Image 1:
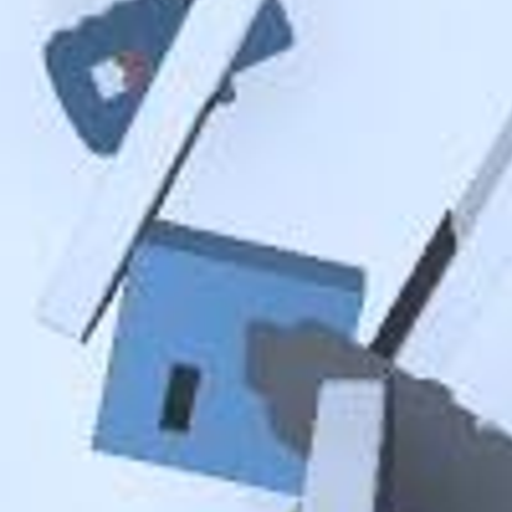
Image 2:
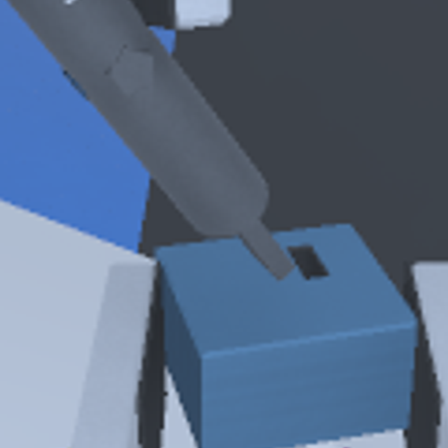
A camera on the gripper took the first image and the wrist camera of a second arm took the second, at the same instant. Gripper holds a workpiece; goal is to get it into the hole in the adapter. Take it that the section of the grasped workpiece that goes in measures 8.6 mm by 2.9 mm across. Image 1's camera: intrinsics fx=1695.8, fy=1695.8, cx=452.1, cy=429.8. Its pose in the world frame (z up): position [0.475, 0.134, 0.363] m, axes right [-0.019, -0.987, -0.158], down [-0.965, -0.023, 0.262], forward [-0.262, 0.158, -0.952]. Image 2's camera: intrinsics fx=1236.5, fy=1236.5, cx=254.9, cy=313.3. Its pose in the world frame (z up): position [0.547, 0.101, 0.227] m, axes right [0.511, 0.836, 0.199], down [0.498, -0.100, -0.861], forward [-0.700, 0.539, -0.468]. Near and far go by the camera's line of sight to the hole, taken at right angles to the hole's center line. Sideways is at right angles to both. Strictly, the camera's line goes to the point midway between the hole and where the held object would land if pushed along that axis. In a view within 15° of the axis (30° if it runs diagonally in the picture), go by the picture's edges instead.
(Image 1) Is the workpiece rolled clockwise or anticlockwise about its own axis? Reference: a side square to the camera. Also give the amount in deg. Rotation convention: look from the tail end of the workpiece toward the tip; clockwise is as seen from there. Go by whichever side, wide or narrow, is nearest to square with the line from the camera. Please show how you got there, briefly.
Across its tip, its midline runs from [252, 379] to [256, 320]
Square to the camera, that would run from [236, 376] to [272, 324]
So it's rolled about 35° anticlockwise
Final answer: 35 degrees anticlockwise
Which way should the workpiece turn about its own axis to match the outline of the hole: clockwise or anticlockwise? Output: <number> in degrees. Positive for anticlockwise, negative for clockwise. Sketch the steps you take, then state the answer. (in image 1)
Across its tip, its midline runs from [252, 379] to [256, 320]
Matched to the hole, that would run from [247, 380] to [261, 320]
So it's rolled about 9° anticlockwise
Final answer: -9
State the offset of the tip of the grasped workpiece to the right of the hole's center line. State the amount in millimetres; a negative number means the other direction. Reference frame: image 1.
+7.1
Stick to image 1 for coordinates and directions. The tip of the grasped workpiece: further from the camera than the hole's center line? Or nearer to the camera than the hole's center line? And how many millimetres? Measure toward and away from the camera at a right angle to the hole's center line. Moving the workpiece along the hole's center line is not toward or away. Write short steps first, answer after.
Image 1: tip at [254, 350], hole at [179, 398]
Image 2: tip at [275, 262], hole at [307, 261]
Let g be the gap along the axis, d the offset away from image 1's camera, and s the offset to the right in image 1
s ≈ 7.1 mm
In image 1 it looks -9.4 mm out along the axis: 0.3 g + 0.95 d - 0.05 s = -9.4
In image 2 it looks -0.3 mm out along the axis: 0.86 g + 0.49 d - 0.11 s = -0.3
Solving: g = 7.3 mm, d = -11.8 mm
Final answer: 11.8 mm nearer
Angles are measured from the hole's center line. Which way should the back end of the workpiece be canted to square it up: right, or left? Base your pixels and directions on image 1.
It should be canted left.
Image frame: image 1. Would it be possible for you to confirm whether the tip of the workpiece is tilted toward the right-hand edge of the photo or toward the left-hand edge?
It is tilted toward the left-hand edge.
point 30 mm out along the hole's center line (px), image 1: [151, 468]
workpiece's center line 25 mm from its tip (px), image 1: [356, 419]
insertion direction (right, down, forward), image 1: [-0.04, -0.29, 0.96]
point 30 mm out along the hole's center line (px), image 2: [315, 68]
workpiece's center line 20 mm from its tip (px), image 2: [194, 159]
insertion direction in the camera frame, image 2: [-0.01, 0.84, 0.54]
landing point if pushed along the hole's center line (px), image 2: [274, 307]
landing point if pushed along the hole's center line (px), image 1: [258, 336]
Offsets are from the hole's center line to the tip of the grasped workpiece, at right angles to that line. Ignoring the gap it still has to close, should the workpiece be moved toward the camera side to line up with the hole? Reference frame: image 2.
No
